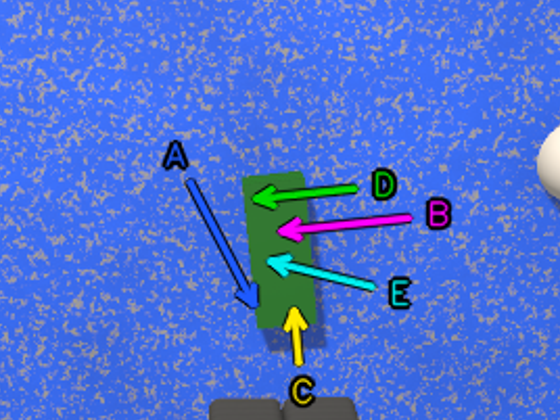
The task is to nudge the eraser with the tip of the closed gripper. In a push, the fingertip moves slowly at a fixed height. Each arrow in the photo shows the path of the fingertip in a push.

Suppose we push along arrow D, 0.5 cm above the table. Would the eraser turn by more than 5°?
Yes
